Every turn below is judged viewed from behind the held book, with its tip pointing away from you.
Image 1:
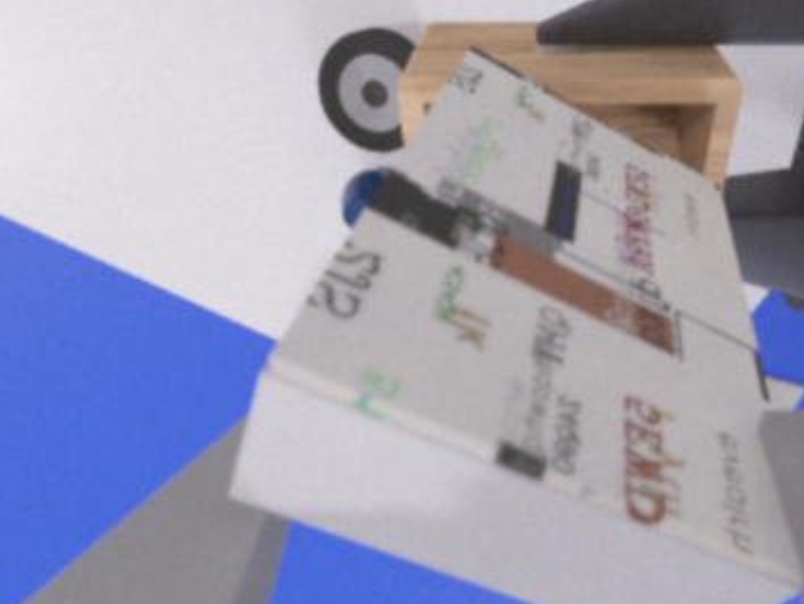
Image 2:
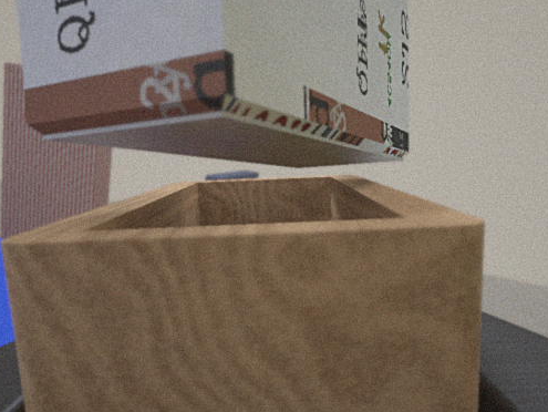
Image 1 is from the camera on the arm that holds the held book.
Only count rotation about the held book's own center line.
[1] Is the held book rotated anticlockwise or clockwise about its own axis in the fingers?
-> clockwise
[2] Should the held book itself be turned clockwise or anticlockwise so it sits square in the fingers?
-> anticlockwise
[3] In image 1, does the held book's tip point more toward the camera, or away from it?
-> away
